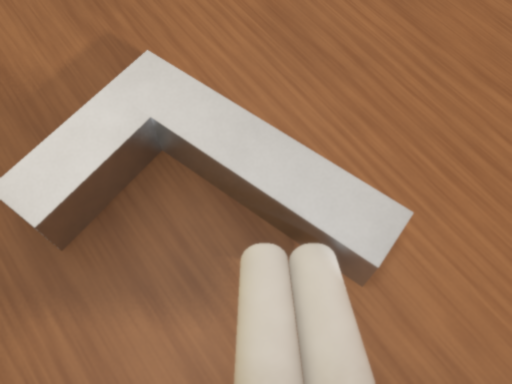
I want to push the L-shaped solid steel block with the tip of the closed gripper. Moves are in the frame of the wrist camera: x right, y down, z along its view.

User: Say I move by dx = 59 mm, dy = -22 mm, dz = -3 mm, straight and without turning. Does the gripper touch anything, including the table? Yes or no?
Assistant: Yes

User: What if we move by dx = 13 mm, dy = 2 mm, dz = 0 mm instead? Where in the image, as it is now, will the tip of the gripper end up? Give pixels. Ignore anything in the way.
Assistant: [332, 267]

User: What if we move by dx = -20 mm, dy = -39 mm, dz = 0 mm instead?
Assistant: [220, 130]

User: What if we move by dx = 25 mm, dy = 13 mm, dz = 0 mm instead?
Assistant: [374, 305]
